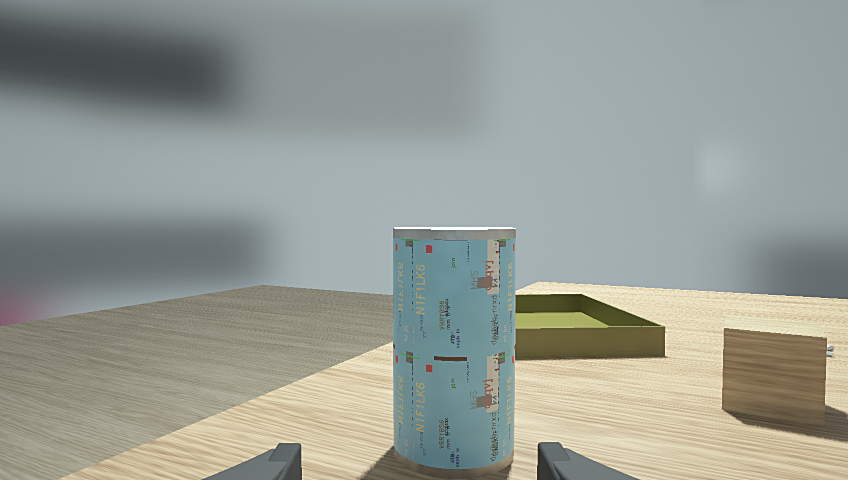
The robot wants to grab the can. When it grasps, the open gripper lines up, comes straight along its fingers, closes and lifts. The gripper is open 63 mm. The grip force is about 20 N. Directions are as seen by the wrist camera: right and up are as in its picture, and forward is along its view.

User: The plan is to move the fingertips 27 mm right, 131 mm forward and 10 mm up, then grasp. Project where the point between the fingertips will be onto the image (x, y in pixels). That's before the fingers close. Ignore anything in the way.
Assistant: (473, 338)

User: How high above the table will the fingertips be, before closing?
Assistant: 65 mm

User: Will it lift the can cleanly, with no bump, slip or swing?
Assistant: No.

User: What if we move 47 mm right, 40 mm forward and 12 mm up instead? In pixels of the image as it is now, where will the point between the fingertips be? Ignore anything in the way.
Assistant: (556, 381)

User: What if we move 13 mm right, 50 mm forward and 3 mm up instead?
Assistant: (455, 398)
